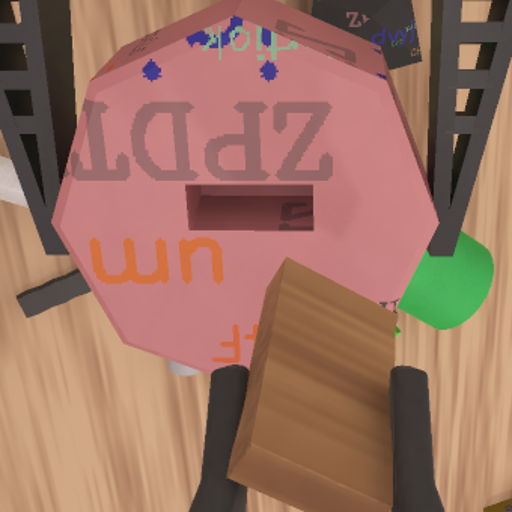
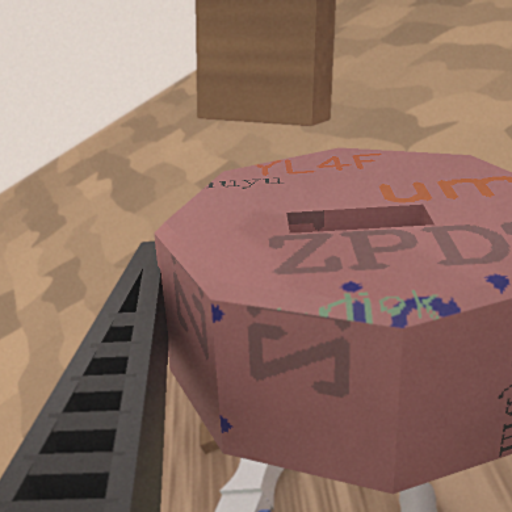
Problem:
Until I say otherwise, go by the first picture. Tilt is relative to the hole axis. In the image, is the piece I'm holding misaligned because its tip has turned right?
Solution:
Yes
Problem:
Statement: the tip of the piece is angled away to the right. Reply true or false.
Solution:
true
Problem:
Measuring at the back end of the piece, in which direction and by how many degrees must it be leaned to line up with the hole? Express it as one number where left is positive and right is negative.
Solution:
-2°
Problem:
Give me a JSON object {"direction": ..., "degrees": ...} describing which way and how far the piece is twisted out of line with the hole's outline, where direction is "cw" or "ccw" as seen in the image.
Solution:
{"direction": "cw", "degrees": 30}
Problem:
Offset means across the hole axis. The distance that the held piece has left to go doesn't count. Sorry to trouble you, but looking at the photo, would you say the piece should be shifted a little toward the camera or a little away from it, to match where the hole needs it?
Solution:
toward
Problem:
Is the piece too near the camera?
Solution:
No
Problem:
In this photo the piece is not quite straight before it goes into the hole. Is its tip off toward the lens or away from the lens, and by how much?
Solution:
Toward the lens, 8°
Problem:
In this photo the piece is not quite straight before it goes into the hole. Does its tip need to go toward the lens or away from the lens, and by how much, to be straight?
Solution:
Away from the lens, 8°
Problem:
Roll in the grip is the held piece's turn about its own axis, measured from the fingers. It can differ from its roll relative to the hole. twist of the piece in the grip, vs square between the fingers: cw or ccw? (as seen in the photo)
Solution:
cw
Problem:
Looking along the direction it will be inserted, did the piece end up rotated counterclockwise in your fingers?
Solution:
No
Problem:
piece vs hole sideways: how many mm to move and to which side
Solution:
14 mm, left
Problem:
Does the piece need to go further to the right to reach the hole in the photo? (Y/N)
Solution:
N
